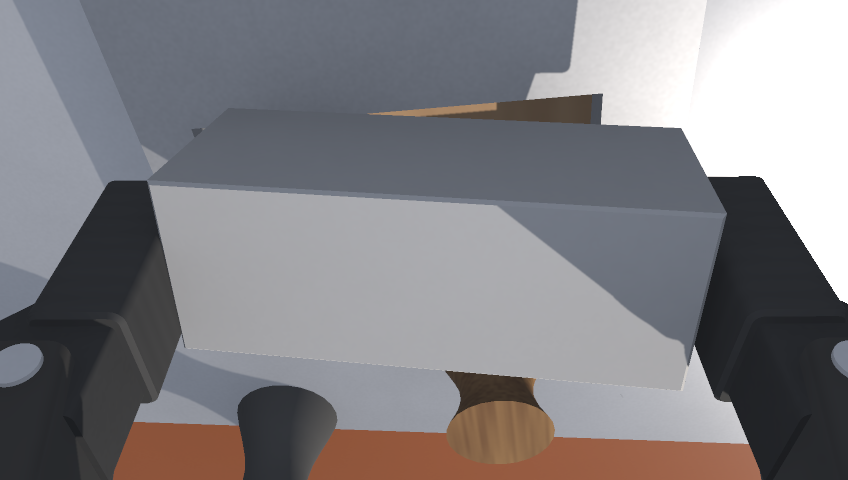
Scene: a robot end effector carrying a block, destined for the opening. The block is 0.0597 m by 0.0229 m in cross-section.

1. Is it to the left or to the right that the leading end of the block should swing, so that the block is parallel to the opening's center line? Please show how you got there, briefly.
Leading end at [445, 194]
20 mm back along its center line: [427, 271]
If it were straight, that would be at [448, 294]
The difference has a component of 21.6 px to the left
At about 8.59 px/mm, that's 21.6 / 8.59 = 2.5 mm
Its rear end leans asin(2.5 / 20) = 7° that way, so its leading end points to the right
Final answer: left

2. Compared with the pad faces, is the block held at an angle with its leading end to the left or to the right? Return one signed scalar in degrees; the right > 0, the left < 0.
7

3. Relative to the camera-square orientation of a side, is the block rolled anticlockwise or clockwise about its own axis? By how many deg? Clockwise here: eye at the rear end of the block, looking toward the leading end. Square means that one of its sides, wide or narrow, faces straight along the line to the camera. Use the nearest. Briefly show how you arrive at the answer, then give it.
Across its leading end, its midline runs from [240, 182] to [664, 207]
Square to the camera, that would run from [239, 146] to [653, 243]
So it's rolled about 11° anticlockwise
Final answer: 11° anticlockwise

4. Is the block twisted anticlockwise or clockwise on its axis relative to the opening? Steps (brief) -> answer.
Across its leading end, its midline runs from [240, 182] to [664, 207]
Matched to the opening, that would run from [244, 199] to [667, 189]
So it's rolled about 5° clockwise
Final answer: clockwise

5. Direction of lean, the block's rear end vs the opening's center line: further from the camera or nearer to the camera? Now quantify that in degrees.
10° nearer

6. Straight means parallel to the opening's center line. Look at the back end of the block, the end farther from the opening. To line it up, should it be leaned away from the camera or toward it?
Away

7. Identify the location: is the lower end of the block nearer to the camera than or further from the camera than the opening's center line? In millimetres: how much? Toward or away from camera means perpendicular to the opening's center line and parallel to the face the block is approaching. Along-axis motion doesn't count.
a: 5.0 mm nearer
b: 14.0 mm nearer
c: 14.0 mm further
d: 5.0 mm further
a

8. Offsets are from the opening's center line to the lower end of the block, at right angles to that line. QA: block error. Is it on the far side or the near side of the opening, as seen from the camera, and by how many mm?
Near side, 5.0 mm
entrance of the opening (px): [402, 178]
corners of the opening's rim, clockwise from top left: [191, 129], [602, 93], [593, 223], [235, 249]
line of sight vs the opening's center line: 35°
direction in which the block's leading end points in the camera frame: [0.13, -0.50, 0.86]
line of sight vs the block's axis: 27°
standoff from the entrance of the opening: 10.9 mm
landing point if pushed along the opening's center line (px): [444, 152]
